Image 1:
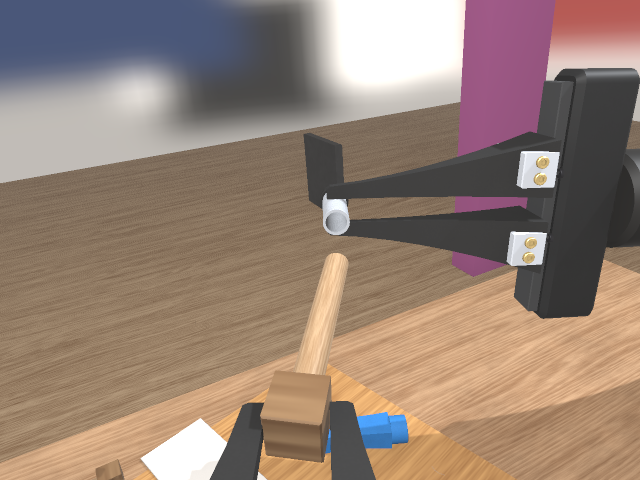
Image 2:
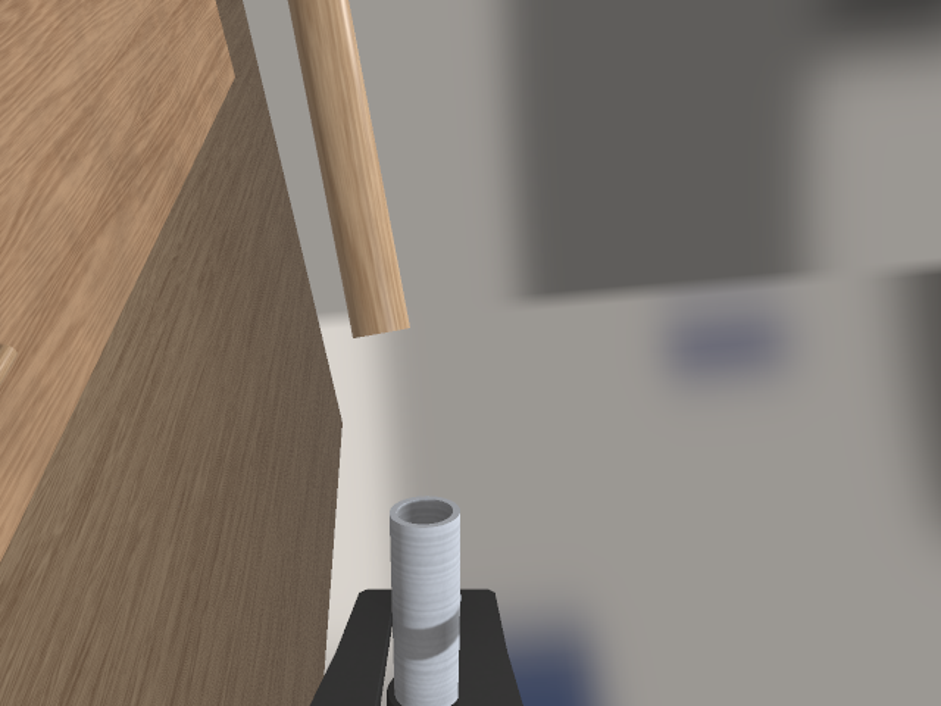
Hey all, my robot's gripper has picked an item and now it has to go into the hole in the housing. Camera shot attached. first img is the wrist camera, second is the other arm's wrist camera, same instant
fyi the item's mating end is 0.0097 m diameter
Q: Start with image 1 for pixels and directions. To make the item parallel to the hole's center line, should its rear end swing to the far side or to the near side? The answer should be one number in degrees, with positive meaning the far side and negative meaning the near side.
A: -10
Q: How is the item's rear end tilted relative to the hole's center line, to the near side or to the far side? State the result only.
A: far side
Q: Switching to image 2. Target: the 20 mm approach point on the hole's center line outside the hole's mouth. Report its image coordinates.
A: (423, 403)
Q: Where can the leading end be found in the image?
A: (381, 333)
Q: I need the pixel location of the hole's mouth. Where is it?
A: (424, 511)
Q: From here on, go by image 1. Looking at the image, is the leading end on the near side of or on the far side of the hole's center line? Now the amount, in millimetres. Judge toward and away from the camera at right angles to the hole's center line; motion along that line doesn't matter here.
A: 6.8 mm to the far side
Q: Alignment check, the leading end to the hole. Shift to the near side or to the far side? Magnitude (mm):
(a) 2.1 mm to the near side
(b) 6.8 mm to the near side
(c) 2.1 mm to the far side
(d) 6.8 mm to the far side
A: b
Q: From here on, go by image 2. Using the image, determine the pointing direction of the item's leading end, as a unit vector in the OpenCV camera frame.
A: [0.18, 0.98, 0.06]
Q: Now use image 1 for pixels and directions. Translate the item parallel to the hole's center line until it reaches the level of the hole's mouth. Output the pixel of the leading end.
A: (334, 236)
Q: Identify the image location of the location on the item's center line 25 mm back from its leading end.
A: (327, 300)
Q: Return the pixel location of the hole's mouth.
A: (336, 222)
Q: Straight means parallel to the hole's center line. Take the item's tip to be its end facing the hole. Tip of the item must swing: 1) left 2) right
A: 1
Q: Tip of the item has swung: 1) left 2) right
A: 2
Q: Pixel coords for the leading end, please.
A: (336, 263)
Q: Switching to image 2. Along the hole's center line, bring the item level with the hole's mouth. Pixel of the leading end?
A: (386, 509)
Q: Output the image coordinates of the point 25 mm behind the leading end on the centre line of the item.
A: (353, 185)
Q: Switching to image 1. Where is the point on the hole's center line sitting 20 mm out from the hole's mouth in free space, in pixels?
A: (337, 237)
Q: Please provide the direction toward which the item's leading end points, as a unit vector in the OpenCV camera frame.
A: [0.17, -0.51, 0.85]
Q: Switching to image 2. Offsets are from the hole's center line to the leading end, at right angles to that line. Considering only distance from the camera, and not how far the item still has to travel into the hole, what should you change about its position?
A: Move it closer to the camera
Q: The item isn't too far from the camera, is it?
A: Yes, it is.
